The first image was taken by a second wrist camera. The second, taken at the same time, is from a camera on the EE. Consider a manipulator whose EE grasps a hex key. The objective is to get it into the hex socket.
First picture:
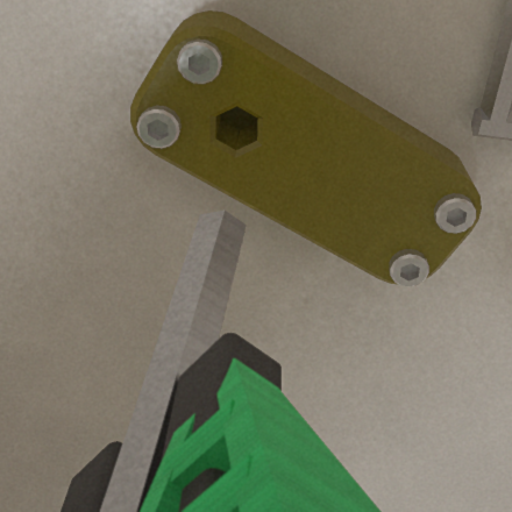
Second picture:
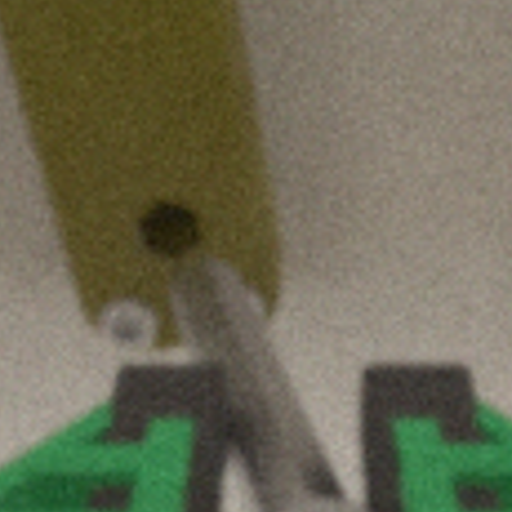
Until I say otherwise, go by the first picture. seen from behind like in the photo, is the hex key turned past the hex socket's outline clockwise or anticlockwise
clockwise
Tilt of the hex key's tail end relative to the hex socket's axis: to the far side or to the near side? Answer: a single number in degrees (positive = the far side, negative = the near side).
14
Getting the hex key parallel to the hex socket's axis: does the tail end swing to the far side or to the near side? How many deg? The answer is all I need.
14° to the near side
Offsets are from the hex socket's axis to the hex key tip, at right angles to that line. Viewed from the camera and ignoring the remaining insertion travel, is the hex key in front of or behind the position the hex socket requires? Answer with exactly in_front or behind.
behind
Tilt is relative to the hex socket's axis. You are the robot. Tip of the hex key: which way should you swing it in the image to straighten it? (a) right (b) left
b
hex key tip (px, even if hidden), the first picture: (222,226)
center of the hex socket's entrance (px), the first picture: (236,130)
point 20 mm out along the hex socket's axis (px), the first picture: (223,197)
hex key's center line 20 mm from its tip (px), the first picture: (181,367)
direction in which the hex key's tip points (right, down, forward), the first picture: [0.12, -0.55, 0.83]
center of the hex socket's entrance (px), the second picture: (169,233)
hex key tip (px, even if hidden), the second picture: (202,287)
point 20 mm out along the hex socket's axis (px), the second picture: (150,333)
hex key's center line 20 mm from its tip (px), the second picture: (249,397)
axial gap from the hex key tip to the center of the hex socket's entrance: 17.3 mm
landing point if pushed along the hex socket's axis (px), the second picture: (213,204)
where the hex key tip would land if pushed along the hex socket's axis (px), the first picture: (233,165)
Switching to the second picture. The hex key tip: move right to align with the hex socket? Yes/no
no
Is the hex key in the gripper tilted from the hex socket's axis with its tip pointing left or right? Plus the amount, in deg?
14° left
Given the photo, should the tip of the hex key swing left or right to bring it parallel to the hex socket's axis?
right
